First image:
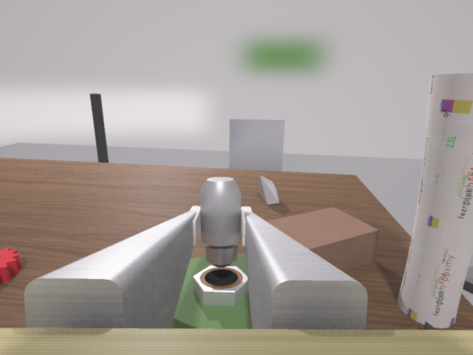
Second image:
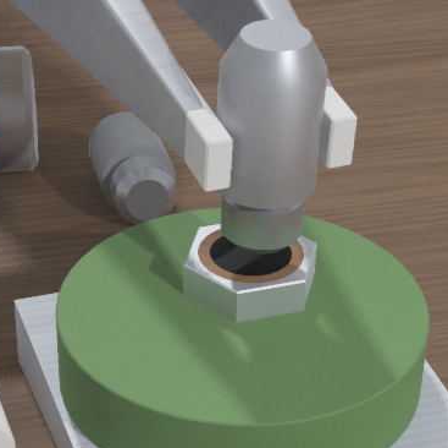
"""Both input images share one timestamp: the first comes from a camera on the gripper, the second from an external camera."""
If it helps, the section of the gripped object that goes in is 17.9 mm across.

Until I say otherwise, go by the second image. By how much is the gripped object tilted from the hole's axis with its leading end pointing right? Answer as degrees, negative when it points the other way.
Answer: -1.4
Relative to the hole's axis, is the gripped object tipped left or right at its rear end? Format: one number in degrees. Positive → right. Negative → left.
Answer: 1.4
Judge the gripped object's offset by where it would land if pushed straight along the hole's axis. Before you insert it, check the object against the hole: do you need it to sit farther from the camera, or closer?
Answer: Farther
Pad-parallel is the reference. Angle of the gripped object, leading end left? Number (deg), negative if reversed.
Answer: 1.5
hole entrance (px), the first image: (221, 277)
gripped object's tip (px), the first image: (221, 262)
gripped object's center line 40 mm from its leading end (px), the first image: (220, 192)
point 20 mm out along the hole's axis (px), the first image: (221, 242)
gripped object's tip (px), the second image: (260, 238)
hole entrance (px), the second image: (250, 252)
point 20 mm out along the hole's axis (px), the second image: (254, 174)
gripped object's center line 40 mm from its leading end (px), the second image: (273, 69)
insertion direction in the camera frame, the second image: [-0.01, 0.75, 0.66]
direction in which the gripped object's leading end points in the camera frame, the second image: [-0.03, 0.76, 0.65]
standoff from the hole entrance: 6.7 mm
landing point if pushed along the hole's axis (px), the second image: (258, 263)
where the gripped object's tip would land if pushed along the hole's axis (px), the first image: (221, 273)
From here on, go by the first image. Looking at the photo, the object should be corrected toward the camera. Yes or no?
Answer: Yes
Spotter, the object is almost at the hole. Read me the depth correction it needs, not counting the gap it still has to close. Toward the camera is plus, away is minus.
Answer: +4.6 mm
